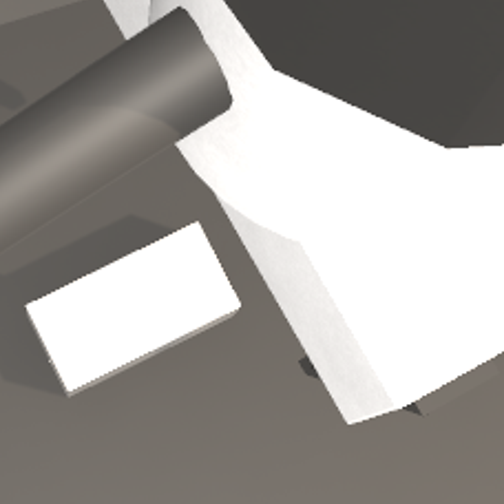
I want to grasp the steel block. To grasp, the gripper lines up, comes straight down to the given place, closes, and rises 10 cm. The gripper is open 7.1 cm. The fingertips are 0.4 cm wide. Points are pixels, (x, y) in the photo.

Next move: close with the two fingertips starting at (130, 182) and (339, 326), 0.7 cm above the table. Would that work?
No.
